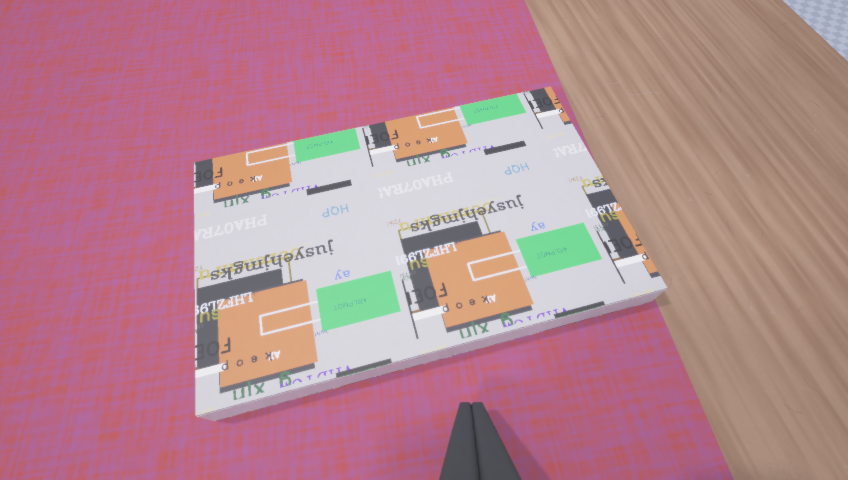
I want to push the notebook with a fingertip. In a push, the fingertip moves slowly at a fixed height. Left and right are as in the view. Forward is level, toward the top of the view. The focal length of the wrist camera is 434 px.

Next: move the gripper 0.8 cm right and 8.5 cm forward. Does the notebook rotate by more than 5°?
Yes
